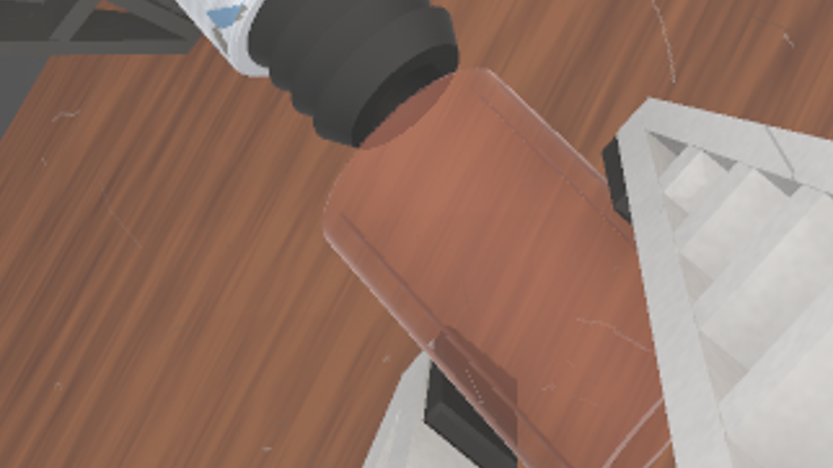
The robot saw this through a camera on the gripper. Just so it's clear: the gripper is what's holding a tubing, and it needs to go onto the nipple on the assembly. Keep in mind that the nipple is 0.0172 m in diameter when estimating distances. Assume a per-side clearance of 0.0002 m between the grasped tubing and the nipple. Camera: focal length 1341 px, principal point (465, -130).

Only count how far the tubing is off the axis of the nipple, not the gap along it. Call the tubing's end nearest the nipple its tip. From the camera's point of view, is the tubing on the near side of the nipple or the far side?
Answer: The far side.

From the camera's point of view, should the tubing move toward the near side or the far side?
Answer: Toward the near side.

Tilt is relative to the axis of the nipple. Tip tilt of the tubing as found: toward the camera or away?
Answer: As found, the tip is tilted 2° away from the camera.

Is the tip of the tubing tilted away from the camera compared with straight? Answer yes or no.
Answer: yes

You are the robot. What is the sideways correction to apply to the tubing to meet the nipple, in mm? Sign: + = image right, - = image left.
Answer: +3.4 mm

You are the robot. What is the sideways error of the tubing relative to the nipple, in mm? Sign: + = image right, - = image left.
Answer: -3.4 mm
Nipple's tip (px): (406, 97)
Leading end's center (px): (412, 156)
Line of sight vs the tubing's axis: 68°
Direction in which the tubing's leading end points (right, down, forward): [-0.67, -0.57, 0.48]
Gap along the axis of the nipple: 3.8 mm
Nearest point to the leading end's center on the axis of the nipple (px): (432, 124)
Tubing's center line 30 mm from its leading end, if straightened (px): (637, 402)
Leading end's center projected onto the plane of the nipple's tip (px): (387, 128)
